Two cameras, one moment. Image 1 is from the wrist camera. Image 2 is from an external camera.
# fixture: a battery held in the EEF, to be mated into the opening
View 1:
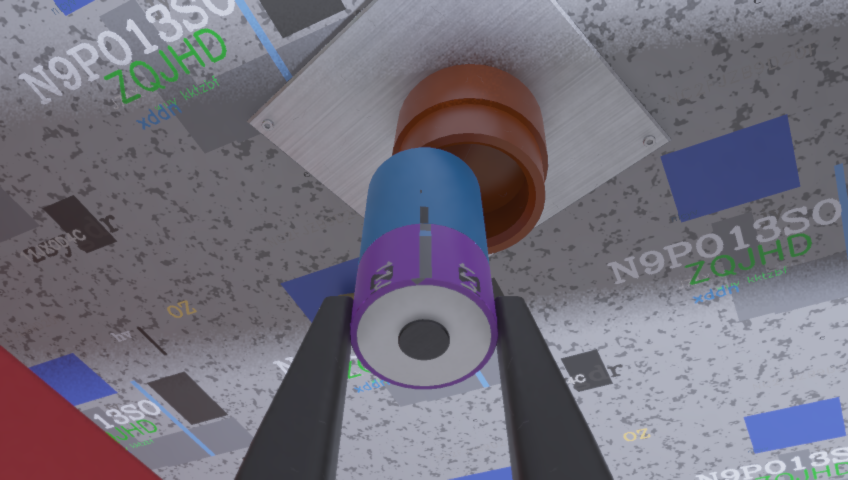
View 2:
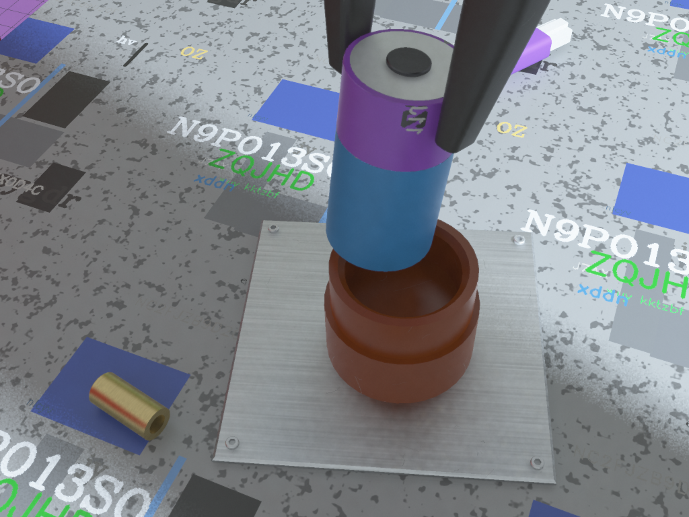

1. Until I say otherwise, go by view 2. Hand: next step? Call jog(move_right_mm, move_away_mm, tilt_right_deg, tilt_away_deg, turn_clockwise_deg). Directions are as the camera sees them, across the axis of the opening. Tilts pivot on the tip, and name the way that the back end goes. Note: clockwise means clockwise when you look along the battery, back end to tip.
jog(7.8, -10.7, -6, -2, 0)
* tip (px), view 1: (423, 197)
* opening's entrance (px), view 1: (468, 198)
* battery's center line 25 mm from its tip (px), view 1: (423, 246)
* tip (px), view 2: (379, 231)
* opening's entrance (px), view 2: (403, 265)
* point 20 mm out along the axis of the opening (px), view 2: (405, 219)
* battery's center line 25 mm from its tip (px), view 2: (389, 171)
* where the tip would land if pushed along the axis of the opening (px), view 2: (378, 238)
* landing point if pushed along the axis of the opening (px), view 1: (424, 191)

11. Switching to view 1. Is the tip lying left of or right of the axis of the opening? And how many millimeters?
13.1 mm left

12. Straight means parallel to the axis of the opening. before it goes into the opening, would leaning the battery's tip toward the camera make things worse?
no

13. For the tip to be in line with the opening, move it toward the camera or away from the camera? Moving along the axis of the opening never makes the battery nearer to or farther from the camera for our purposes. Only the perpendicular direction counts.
away

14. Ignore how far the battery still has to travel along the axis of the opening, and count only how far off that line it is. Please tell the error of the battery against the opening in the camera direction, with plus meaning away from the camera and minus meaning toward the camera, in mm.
-1.8 mm
